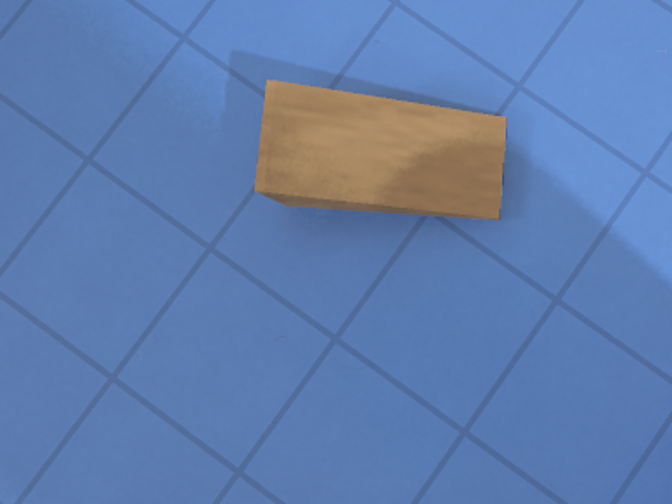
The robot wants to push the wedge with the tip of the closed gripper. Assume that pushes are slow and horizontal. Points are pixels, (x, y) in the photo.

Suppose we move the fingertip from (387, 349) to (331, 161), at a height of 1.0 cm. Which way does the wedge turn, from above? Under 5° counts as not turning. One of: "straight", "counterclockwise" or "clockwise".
clockwise
